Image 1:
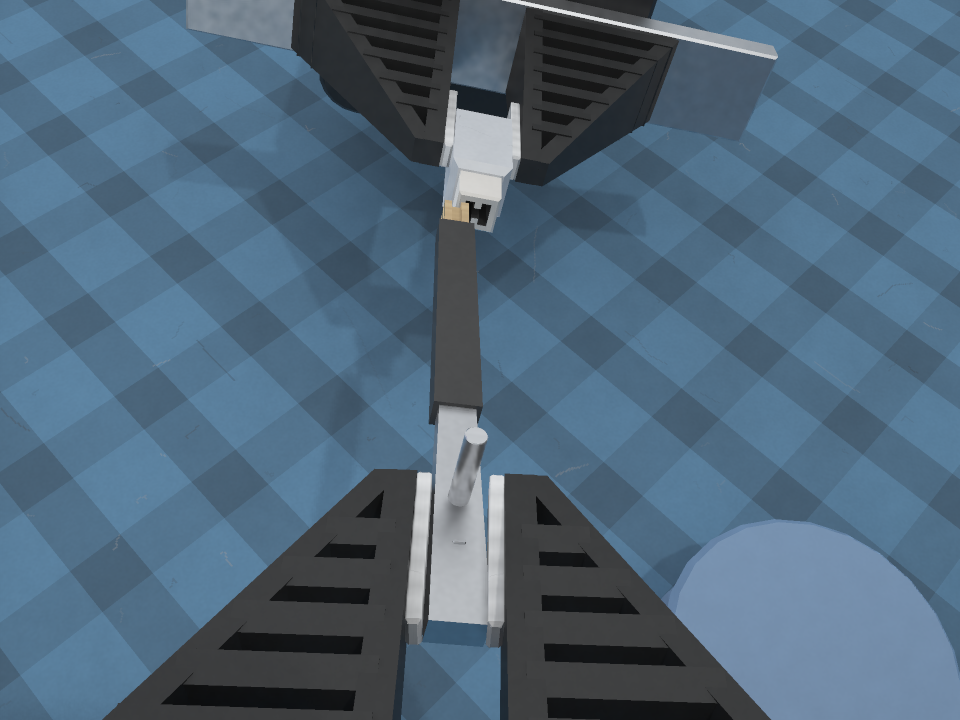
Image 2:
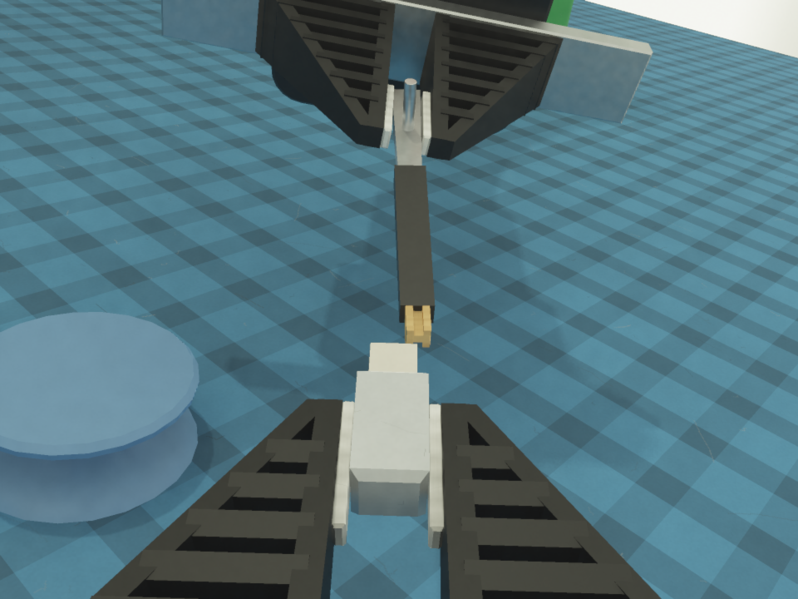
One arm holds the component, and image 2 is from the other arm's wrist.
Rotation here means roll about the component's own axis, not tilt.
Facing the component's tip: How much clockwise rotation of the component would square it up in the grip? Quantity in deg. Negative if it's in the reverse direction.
9
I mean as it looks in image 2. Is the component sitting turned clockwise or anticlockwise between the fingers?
anticlockwise
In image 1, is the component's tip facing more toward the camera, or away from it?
away
